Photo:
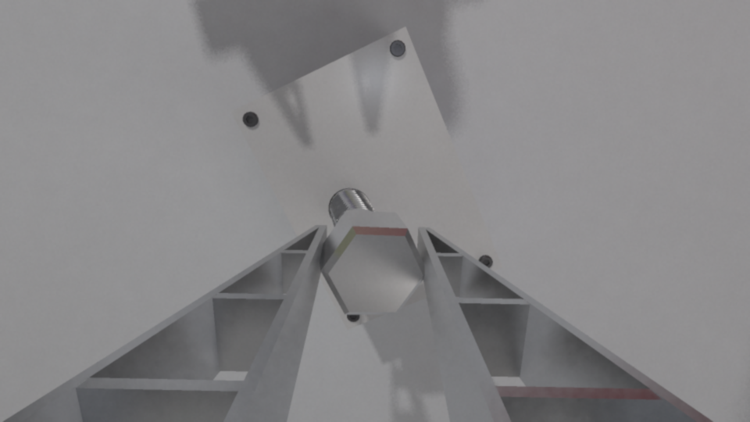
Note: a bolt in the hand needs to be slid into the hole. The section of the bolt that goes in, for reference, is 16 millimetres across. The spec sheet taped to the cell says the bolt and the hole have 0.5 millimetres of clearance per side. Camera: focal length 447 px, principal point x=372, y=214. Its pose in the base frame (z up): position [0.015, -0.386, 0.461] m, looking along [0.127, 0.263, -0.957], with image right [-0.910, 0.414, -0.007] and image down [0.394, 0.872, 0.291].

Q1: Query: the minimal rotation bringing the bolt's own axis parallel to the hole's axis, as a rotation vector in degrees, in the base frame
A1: [4, 9, 0]
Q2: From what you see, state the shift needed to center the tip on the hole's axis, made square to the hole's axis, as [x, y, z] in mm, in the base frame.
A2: [0.4, 0.9, 0.0]
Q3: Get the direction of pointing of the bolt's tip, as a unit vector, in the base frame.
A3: [0.15, -0.08, -0.99]
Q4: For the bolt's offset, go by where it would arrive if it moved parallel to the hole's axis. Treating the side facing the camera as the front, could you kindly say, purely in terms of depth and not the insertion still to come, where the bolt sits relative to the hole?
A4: In front of it
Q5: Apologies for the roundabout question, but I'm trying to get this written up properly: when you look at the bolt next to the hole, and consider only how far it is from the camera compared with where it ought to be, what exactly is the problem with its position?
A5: It's too close to the camera
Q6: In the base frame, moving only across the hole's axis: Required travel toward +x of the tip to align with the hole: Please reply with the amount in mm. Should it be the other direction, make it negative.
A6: 0
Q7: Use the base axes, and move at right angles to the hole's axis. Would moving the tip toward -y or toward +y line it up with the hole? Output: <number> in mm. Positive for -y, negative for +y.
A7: -1
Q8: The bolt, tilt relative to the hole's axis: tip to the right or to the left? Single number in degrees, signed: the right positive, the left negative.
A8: -10
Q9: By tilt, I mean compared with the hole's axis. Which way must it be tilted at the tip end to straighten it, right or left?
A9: right
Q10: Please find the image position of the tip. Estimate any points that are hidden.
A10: x=349, y=207
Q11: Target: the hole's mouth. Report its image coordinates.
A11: x=349, y=209
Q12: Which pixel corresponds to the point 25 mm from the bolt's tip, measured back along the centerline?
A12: x=357, y=228
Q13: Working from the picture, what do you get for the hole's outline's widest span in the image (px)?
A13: 43
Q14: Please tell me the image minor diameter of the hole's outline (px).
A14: 41
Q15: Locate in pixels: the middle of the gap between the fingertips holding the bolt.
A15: x=372, y=236
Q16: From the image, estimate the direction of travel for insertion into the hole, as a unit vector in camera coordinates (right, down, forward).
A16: [0.01, -0.29, 0.96]
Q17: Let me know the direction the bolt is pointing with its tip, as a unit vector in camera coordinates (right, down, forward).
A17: [-0.16, -0.29, 0.94]
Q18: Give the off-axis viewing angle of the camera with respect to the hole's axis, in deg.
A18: 17
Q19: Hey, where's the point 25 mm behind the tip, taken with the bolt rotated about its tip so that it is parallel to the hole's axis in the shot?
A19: x=345, y=228
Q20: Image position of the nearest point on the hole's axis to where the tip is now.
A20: x=349, y=209
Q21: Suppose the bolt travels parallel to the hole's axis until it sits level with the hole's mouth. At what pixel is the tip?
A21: x=349, y=206
